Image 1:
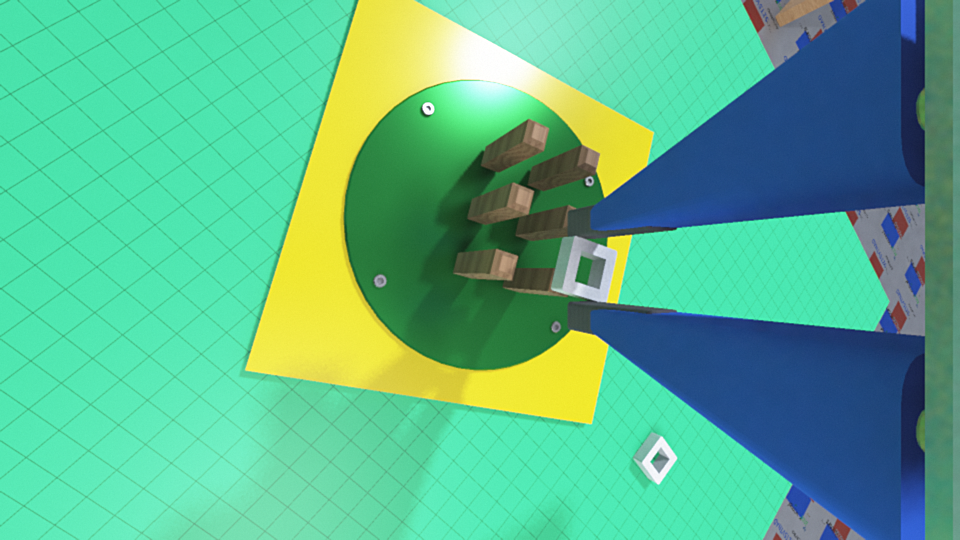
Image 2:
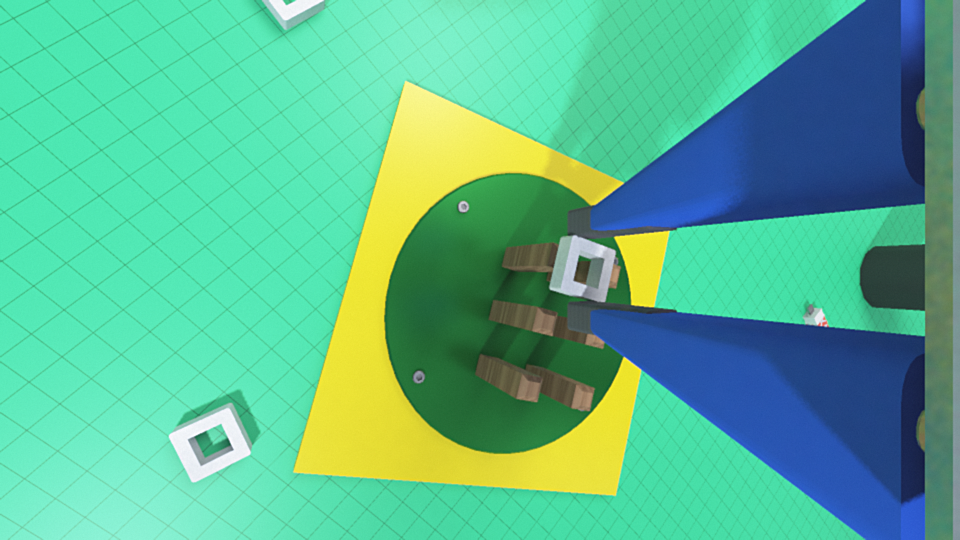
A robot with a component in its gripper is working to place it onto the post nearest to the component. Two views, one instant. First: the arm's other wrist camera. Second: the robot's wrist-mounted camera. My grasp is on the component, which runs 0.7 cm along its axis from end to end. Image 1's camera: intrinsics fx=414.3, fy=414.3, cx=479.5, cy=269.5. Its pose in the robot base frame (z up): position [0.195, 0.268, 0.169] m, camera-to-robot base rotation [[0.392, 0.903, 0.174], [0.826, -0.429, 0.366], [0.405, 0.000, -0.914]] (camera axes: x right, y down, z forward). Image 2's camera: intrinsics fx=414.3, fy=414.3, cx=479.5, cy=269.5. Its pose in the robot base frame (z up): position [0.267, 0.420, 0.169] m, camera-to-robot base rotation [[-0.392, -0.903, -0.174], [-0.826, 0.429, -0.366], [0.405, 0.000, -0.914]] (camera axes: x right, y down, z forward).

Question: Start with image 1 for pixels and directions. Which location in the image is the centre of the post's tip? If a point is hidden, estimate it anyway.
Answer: [563, 282]
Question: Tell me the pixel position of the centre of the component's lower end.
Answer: [577, 270]
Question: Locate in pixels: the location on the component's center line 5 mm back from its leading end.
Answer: [587, 270]
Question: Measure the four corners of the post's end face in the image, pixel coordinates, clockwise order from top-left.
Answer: [559, 273], [570, 277], [567, 291], [556, 287]
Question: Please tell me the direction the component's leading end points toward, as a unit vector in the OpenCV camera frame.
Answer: [-0.40, 0.00, 0.91]
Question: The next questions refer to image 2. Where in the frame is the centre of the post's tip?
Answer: [562, 257]
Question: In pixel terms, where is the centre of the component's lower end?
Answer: [576, 269]
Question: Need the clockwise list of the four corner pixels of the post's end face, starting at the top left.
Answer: [558, 248], [570, 252], [567, 266], [555, 262]
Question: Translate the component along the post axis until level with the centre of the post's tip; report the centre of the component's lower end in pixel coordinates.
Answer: [562, 269]
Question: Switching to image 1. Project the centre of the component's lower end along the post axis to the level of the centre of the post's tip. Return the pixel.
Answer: [564, 270]
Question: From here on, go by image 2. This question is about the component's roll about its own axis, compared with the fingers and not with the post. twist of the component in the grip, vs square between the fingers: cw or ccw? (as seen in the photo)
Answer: cw
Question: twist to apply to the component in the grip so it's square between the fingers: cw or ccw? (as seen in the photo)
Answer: ccw
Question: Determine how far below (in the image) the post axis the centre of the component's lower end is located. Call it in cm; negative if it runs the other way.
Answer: 0.43
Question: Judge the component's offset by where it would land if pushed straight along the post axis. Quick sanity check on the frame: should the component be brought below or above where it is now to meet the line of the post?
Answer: Above
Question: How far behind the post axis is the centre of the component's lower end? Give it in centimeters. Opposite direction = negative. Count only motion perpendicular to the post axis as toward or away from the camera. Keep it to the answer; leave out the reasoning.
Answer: -0.03
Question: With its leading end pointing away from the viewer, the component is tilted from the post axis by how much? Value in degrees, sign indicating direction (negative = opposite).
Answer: 0
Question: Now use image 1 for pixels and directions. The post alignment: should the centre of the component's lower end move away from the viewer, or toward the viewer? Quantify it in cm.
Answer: 0.00 cm
